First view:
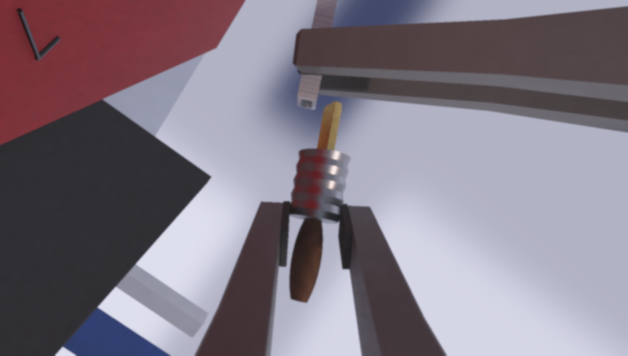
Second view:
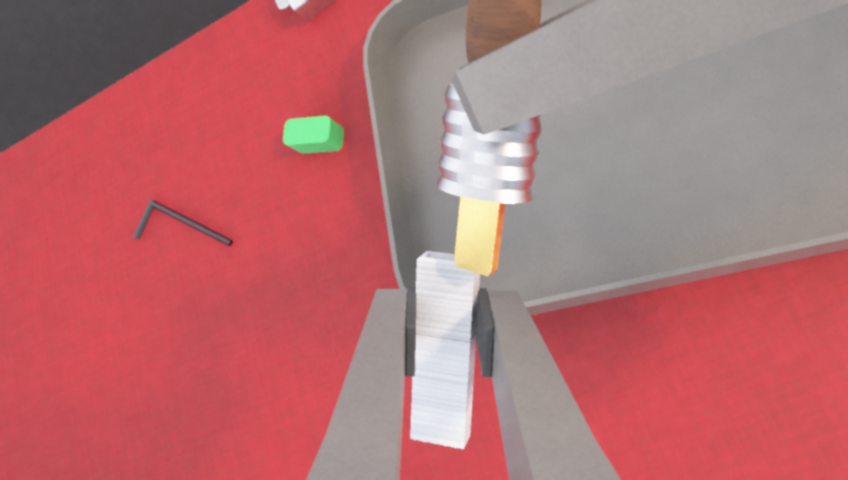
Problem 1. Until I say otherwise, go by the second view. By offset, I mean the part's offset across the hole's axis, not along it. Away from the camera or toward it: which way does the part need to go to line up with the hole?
away
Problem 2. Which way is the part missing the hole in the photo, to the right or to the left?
It's missing it to the right.
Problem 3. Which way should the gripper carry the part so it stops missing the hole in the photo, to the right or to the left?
It should carry it to the left.
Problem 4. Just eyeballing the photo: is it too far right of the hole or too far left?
It's too far right.
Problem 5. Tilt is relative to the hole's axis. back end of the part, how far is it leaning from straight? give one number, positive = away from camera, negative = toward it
-2°
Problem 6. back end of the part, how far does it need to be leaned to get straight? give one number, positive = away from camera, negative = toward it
+2°
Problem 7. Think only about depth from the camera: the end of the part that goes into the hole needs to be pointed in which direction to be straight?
Toward the camera
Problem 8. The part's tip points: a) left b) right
a
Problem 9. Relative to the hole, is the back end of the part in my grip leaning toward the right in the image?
Yes
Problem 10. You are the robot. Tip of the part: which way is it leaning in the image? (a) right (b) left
b
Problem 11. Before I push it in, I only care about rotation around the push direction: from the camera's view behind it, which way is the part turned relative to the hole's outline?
Clockwise
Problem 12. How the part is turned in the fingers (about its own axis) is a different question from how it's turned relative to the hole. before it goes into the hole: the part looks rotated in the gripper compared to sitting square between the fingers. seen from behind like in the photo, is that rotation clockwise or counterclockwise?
clockwise
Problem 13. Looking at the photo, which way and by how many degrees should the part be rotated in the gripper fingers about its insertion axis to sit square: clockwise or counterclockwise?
counterclockwise, 20°
